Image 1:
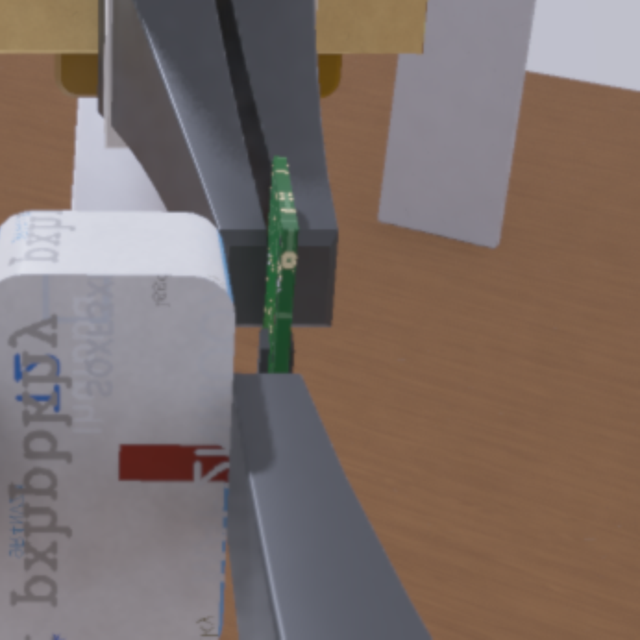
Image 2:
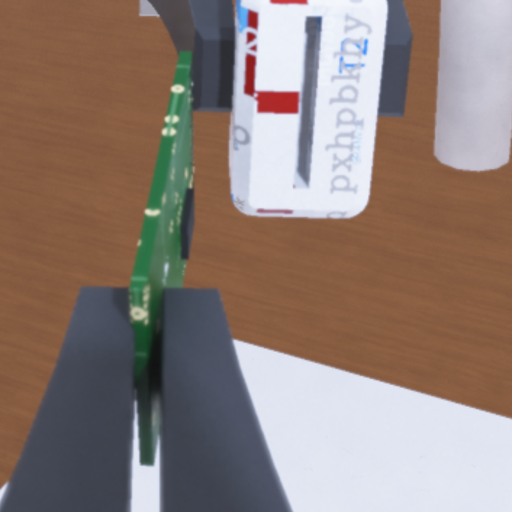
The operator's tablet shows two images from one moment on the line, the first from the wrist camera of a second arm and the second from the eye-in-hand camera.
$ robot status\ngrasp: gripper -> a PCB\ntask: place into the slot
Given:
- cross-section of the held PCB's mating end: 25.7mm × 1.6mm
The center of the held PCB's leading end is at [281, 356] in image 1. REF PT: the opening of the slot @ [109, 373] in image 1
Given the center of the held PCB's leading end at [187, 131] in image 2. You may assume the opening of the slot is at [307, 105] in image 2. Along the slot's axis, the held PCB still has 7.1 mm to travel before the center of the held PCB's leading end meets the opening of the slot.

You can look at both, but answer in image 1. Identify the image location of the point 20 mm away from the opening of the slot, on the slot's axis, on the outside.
[109, 284]
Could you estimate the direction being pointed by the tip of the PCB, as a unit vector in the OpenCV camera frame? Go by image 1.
[-0.09, 0.12, -0.99]
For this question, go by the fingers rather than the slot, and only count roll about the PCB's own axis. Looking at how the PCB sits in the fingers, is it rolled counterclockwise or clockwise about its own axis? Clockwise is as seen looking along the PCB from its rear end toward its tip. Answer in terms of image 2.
counterclockwise
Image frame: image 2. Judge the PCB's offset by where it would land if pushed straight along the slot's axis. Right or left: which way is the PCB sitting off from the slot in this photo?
left
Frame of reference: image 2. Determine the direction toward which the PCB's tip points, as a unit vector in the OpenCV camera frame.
[0.11, -0.55, 0.83]
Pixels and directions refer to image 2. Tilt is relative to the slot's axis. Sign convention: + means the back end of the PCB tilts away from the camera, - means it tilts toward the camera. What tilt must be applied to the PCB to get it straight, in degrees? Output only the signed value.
-10
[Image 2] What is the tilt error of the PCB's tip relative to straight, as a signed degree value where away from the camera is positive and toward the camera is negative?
-10°
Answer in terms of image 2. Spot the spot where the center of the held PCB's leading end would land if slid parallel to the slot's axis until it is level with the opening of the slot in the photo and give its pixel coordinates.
[187, 112]
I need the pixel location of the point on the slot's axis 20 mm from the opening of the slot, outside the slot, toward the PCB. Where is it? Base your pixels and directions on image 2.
[321, 163]
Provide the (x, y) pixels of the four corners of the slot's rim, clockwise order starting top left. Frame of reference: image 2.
[305, 15], [322, 16], [309, 189], [292, 188]
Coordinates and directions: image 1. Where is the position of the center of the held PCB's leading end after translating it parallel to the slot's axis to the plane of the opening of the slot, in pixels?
[289, 391]
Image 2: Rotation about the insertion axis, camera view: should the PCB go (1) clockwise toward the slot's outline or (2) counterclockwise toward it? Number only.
1
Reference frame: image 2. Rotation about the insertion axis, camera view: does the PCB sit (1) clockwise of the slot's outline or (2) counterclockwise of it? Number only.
2
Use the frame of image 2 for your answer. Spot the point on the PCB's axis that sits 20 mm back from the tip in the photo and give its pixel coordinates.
[171, 221]
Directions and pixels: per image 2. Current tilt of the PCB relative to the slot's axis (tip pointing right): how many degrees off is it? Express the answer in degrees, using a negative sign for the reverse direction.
7
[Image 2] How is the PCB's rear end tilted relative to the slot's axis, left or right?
left
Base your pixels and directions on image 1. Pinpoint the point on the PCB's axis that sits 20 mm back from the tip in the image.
[277, 306]
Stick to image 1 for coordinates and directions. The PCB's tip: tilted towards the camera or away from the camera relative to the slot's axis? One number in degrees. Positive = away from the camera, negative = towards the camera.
-11
